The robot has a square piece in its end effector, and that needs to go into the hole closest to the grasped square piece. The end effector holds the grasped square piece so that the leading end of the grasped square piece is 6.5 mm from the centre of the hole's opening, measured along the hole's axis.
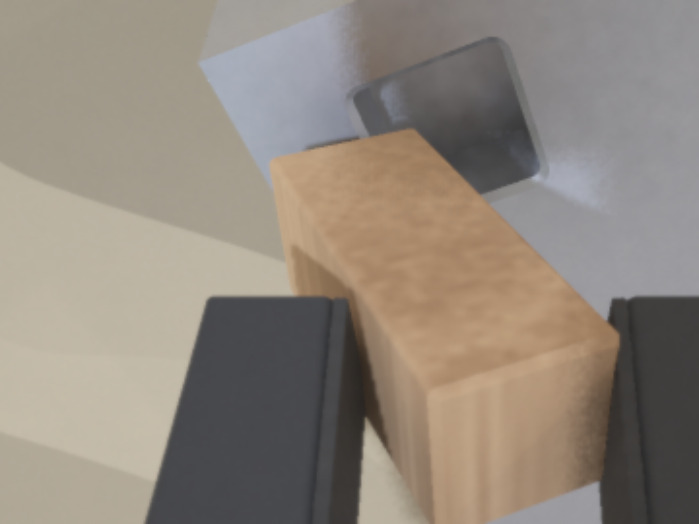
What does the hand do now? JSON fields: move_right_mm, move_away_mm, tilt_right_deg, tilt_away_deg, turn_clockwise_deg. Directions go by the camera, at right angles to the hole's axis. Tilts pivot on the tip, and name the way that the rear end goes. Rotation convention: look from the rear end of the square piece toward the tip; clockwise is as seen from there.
{"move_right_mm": 10.2, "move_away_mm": -3.6, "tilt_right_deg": -21, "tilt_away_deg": 3, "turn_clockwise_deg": -19}

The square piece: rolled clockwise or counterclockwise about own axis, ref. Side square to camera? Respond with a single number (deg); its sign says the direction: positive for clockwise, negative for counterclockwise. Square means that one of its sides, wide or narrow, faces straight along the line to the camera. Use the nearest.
27

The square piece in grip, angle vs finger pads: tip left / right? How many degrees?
Left, 26 degrees
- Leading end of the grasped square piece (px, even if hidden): (349, 209)
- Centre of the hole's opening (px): (450, 139)
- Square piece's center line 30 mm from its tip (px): (486, 388)
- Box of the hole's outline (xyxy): [349, 42, 544, 224]
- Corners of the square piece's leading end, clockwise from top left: (274, 161), (407, 132), (415, 251), (294, 282)
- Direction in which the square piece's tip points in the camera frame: [-0.43, -0.59, 0.68]
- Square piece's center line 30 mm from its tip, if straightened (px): (343, 428)
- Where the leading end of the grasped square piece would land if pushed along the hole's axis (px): (350, 175)
